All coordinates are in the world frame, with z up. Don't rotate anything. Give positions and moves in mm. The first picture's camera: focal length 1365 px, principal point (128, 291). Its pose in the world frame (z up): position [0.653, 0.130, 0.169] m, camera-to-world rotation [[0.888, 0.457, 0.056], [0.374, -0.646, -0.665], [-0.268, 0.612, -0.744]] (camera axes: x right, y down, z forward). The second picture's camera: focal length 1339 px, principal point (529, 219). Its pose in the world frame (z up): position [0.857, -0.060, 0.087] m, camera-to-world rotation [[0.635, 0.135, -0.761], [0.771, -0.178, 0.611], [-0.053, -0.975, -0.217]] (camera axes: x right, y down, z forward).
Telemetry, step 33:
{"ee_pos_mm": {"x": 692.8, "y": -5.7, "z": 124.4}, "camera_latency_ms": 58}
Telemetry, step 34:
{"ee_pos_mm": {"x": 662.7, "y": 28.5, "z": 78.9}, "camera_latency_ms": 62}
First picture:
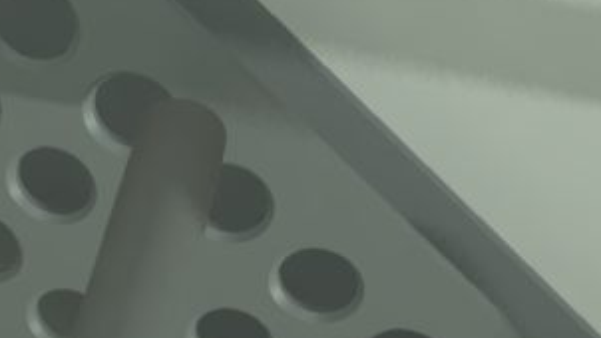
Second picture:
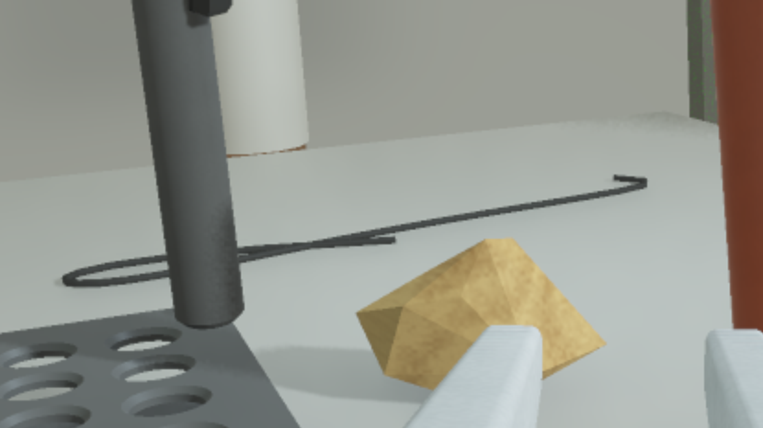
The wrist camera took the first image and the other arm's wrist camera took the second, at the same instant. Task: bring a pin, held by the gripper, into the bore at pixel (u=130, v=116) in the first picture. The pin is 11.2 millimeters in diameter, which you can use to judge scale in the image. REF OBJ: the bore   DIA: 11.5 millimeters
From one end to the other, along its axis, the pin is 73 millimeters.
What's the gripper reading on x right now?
662.7

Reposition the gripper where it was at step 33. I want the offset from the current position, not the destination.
{"x": 30.1, "y": -34.2, "z": 45.5}

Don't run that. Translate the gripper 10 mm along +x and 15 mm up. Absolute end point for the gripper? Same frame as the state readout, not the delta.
{"x": 672.7, "y": 28.5, "z": 93.9}
